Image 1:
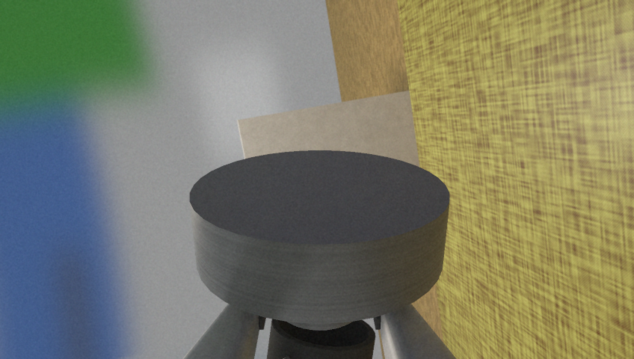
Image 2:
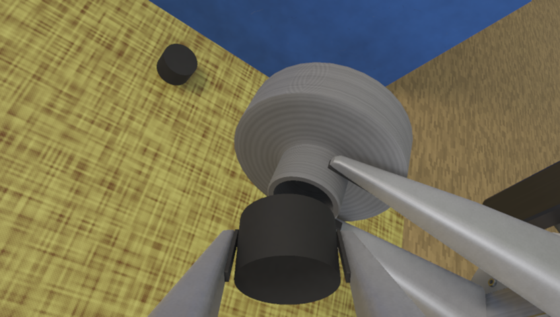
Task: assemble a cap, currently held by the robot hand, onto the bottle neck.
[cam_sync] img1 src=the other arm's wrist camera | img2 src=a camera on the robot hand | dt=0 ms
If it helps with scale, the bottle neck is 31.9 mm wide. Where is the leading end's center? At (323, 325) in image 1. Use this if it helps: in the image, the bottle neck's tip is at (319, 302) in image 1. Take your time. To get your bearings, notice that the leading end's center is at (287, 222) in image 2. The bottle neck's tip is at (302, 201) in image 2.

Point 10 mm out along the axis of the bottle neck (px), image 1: (319, 325)
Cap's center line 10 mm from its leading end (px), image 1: (320, 351)
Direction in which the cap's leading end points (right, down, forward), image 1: [0.13, -0.99, -0.08]
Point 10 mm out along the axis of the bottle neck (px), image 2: (295, 220)
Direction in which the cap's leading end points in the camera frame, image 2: [0.01, -0.73, 0.68]
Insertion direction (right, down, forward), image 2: [0.31, -0.69, 0.65]
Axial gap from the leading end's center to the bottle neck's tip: 12 mm
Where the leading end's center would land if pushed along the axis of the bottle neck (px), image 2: (296, 200)
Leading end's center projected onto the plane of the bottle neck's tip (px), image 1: (323, 297)
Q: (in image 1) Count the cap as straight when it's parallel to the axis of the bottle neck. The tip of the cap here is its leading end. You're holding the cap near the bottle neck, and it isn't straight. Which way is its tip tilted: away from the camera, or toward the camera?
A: away
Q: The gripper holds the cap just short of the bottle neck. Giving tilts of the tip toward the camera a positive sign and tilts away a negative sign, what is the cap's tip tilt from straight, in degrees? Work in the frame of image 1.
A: -16°
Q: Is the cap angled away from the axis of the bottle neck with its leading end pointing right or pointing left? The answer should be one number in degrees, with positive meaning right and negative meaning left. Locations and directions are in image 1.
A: 8
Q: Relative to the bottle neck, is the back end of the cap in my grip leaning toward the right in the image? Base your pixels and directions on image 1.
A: No
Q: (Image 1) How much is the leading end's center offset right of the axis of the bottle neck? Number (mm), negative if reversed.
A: 1
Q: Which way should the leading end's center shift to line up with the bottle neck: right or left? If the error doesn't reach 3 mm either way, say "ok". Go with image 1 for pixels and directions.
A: ok
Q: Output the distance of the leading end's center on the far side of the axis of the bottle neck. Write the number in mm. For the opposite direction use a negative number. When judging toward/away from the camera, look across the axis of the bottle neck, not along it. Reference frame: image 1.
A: 3
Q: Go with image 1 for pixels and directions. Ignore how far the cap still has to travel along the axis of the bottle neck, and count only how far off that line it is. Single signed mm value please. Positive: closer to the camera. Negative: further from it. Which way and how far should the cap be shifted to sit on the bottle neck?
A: 3
